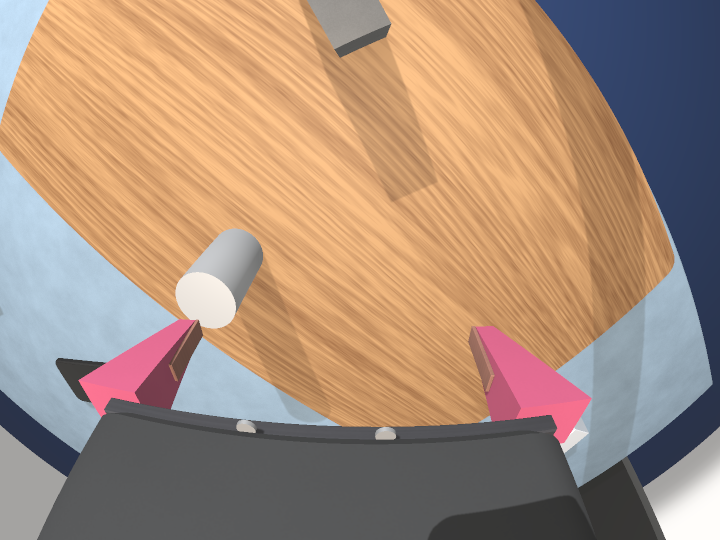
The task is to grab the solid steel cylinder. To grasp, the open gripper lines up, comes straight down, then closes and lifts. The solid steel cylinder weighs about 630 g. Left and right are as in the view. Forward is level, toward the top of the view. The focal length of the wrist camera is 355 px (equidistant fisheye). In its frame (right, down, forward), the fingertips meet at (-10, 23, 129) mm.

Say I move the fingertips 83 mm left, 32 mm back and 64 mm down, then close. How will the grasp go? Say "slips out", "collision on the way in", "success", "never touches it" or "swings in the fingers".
success

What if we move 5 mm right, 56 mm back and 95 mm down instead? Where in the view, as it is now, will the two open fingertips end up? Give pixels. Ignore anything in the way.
(278, 309) and (429, 311)

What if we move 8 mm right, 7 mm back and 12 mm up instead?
(213, 361) and (493, 366)

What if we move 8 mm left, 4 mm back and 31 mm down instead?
(211, 293) and (434, 298)
